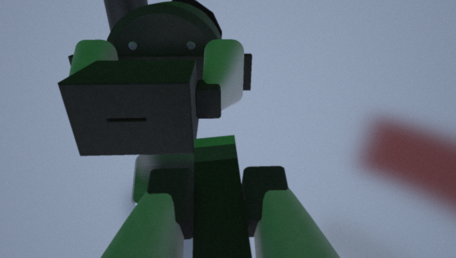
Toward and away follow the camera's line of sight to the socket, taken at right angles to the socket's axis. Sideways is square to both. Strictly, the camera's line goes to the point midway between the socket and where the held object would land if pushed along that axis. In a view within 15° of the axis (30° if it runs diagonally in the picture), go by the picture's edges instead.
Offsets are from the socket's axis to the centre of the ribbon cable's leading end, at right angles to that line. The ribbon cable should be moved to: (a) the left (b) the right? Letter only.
a
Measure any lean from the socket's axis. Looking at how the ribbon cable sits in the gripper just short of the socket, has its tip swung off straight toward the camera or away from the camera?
Its tip has swung 14° toward the camera.
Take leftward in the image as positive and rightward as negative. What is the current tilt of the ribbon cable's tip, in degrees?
8°
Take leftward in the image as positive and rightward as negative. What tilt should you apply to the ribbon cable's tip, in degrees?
-8°
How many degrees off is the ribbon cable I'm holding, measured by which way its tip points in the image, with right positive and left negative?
-8°
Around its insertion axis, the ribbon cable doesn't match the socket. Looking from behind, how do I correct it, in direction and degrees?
Clockwise by 4°
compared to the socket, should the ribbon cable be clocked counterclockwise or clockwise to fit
clockwise
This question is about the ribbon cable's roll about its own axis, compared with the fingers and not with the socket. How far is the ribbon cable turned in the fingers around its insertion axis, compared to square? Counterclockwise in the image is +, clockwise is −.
4°
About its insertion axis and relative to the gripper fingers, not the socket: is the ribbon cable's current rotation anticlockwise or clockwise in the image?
anticlockwise
